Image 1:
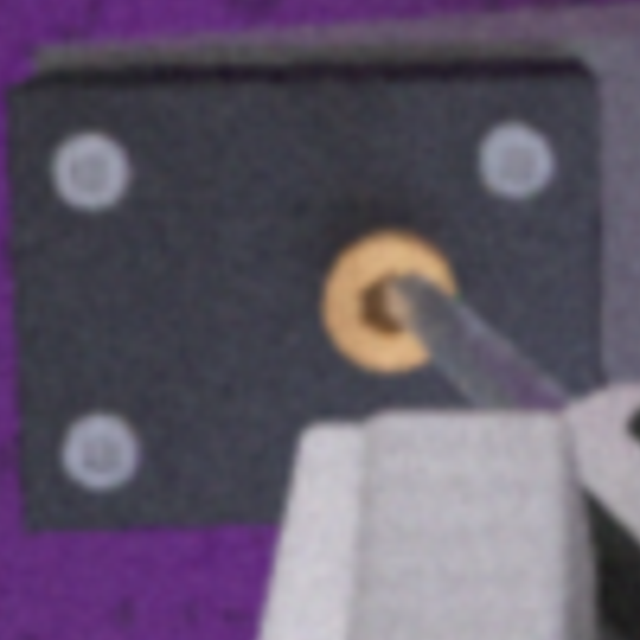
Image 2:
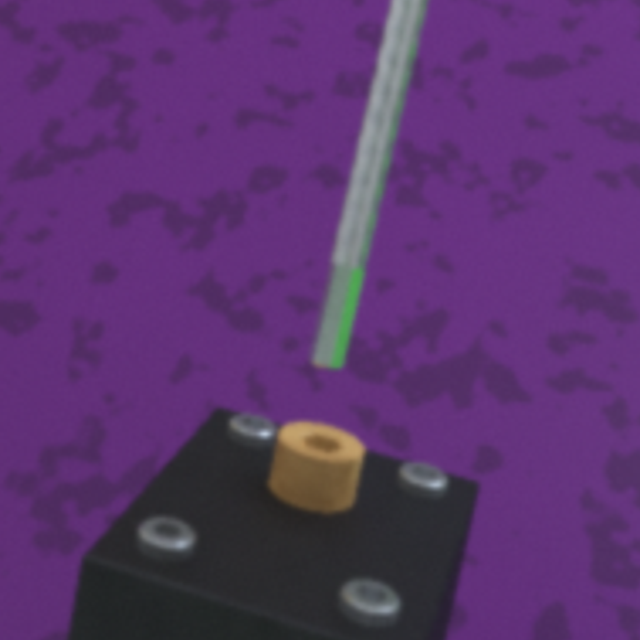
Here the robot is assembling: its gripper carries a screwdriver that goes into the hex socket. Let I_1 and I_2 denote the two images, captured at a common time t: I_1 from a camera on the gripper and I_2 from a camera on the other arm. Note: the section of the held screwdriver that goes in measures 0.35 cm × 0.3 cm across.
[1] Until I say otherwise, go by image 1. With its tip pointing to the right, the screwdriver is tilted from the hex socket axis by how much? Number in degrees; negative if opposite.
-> -9

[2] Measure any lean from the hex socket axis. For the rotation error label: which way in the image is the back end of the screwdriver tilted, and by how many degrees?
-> Right, 9°

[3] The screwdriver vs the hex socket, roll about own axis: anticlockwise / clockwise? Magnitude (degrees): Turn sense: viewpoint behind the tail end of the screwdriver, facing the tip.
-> Hard to tell from this view: probably between 19 degrees clockwise and 9 degrees anticlockwise. I'd look again from closer, or from another side.

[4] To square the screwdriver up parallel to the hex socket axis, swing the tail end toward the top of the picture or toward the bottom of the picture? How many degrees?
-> 0 degrees

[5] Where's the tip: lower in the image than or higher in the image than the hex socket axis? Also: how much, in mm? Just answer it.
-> higher, 1 mm
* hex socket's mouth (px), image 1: (390, 305)
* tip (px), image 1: (411, 296)
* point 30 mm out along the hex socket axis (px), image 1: (380, 379)
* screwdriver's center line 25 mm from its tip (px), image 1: (475, 358)
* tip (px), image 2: (324, 364)
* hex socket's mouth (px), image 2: (321, 441)
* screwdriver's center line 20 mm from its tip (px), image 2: (371, 164)
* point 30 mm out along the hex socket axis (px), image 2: (382, 143)
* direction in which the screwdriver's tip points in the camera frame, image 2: [-0.23, 0.97, 0.01]
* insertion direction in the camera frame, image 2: [-0.19, 0.97, 0.15]
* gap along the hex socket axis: 7 mm
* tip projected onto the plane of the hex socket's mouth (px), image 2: (310, 432)
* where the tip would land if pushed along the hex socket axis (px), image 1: (413, 282)
